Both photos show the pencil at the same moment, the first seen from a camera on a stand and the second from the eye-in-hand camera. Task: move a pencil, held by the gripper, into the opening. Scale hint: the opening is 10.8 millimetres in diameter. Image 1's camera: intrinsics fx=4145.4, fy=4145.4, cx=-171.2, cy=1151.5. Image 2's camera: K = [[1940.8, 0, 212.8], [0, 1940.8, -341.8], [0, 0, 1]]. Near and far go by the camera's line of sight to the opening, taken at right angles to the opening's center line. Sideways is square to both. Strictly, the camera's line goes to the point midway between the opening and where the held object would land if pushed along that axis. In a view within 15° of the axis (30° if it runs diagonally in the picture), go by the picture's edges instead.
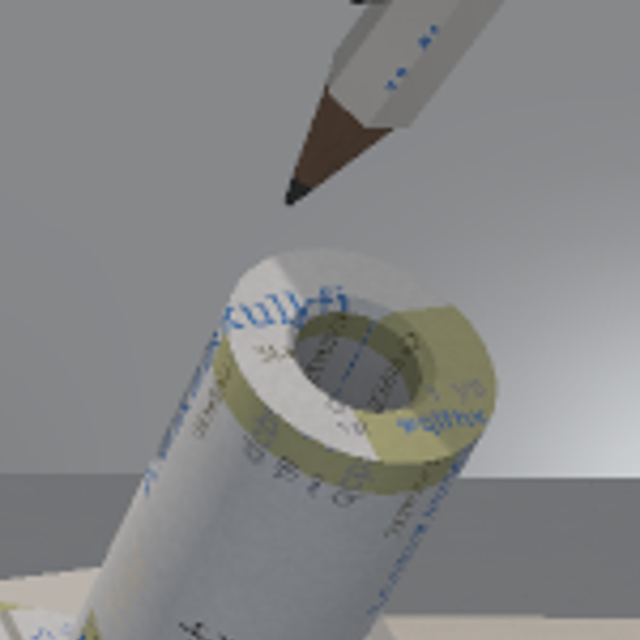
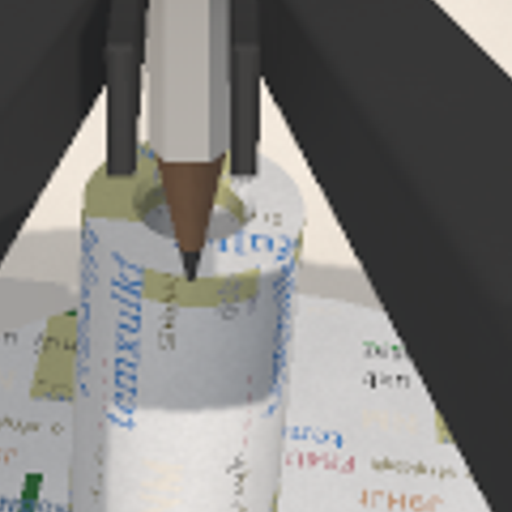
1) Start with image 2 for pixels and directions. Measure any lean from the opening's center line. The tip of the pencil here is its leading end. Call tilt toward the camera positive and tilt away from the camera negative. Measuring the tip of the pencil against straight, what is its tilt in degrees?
+8°

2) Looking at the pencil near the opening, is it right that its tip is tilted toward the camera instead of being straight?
Yes

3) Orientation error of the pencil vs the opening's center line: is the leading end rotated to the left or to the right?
right

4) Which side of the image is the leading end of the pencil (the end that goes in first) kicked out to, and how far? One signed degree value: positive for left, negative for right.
-4°

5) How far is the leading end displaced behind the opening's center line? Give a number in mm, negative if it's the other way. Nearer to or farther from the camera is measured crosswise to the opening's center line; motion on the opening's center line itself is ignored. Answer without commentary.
-14.5

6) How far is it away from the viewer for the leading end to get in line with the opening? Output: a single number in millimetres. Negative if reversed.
14.5
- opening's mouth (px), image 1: (362, 354)
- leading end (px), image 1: (288, 201)
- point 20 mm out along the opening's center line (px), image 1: (457, 171)
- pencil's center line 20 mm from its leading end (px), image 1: (408, 40)
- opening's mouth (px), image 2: (193, 203)
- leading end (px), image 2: (191, 278)
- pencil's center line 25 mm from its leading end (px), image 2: (190, 34)
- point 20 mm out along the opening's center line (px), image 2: (205, 35)
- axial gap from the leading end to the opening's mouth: 2.3 mm
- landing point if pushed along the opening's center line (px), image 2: (189, 298)
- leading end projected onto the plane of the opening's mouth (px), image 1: (278, 222)

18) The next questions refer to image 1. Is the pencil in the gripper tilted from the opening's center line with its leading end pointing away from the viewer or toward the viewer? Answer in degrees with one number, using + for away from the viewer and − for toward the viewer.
3

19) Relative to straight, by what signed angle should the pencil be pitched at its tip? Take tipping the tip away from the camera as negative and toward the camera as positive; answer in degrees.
+3°

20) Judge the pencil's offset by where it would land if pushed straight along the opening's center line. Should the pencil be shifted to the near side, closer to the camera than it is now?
Yes

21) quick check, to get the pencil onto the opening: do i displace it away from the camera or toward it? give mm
toward the camera, 9.8 mm
